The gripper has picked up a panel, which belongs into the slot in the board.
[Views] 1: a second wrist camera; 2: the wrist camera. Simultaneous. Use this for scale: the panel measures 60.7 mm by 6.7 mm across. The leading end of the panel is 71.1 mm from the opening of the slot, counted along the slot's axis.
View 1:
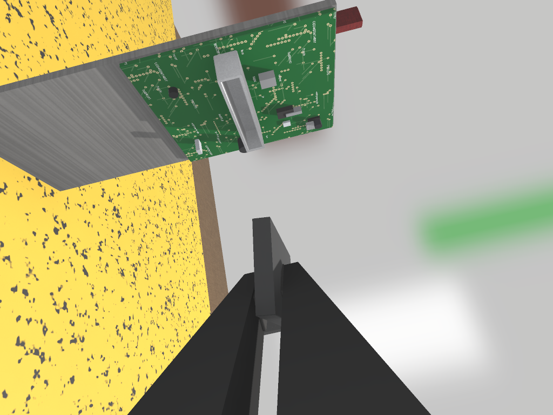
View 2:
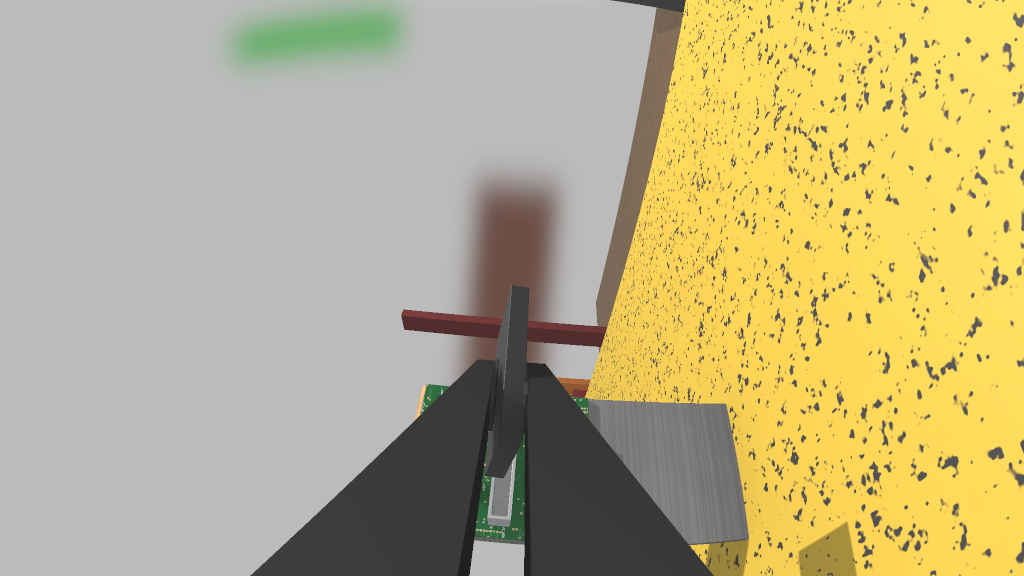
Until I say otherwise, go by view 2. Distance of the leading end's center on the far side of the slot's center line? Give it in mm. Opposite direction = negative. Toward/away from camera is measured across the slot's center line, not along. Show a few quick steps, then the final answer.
View 2: leading end at (500, 403), slot at (504, 460)
View 1: leading end at (274, 240), slot at (244, 119)
Let g be the gap along the axis, d the offset away from view 2's camera, and s the offset to the right in view 2
s ≈ -3.4 mm
In view 2 it looks 21.8 mm out along the axis: 0.38 g + 0.92 d + 0.02 s = 21.8
In view 1 it looks 53.8 mm out along the axis: 0.81 g + 0.59 d + 0.08 s = 53.8
Solving: g = 70.7 mm, d = -5.4 mm
Answer: -5.4
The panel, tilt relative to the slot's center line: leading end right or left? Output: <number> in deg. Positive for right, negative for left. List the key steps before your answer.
Leading end at (500, 403)
30 mm back along its center line: (513, 361)
If it were straight, that would be at (501, 359)
The difference has a component of 12.2 px right
At about 3.01 px/mm, that's 12.2 / 3.01 = 4.1 mm
Its tail end leans asin(4.1 / 30) = 8° that way, so its leading end points left
Answer: -8
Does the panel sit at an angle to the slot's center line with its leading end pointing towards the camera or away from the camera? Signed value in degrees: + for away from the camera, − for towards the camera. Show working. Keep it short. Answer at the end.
Leading end at (500, 403)
30 mm back along its center line: (513, 361)
If it were straight, that would be at (501, 359)
The difference has a component of 1.4 px towards the camera
At about 2.45 px/mm, that's 1.4 / 2.45 = 0.6 mm
Its tail end leans asin(0.6 / 30) = 1° that way, so its leading end points away from the camera
Answer: 1
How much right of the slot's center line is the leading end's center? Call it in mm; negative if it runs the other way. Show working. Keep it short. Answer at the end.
Leading end at (500, 403), slot at (504, 460)
Gap along the axis ≈ 71.1 mm
Pushed straight in, it lands at (497, 469)
Its miss has a component of 6.5 px left
Scale that way ≈ 1.91 px/mm
Offset = 6.5 / 1.91 = 3.4 mm
Answer: -3.4
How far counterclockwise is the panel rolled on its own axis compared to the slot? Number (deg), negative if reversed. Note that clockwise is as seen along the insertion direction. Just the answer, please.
1
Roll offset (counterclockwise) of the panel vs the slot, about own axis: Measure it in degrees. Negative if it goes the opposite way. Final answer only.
1
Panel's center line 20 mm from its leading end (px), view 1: (277, 285)
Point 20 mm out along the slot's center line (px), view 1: (251, 151)
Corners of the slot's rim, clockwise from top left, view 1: (221, 82), (238, 78), (261, 147), (249, 150)
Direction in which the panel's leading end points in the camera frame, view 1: [-0.06, -0.93, 0.37]
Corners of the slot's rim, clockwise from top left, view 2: (502, 409), (516, 410), (507, 516), (491, 514)
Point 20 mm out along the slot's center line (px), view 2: (505, 445)
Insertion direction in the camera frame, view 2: [-0.04, 0.70, 0.71]
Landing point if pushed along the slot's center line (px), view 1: (248, 111)
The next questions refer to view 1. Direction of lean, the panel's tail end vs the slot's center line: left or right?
Left
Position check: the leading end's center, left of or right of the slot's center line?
Right
